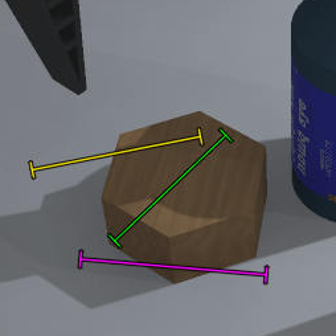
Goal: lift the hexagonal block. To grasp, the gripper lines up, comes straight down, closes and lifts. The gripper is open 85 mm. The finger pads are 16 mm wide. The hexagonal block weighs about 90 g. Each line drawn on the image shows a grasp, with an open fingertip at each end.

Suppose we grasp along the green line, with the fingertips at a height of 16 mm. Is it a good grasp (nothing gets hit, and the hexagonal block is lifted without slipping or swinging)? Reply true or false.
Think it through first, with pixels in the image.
Open fingertips: (114, 240) and (225, 135)
Way in: clear.
The fingers overlap it by 18 mm from their tips.
Width at the pads: 71 mm
Once gripped, the pads press on it head-on.
Weight: about 90 g
Center of mass: (187, 195), 10 mm horizontally from the middle of where it's gripped
The pads can hold that.
Answer: true
